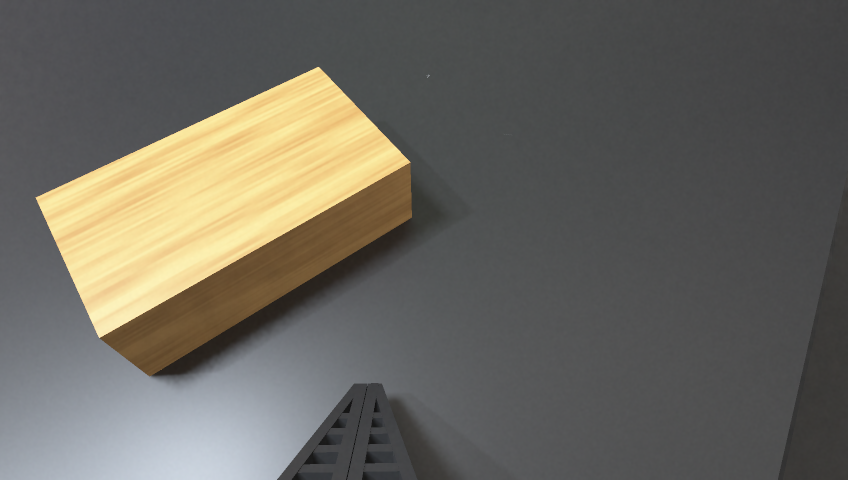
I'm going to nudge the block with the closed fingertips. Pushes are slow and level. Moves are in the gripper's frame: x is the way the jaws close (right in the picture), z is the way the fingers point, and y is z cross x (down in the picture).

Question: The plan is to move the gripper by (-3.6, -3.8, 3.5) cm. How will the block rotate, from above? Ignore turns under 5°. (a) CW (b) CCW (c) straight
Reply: c
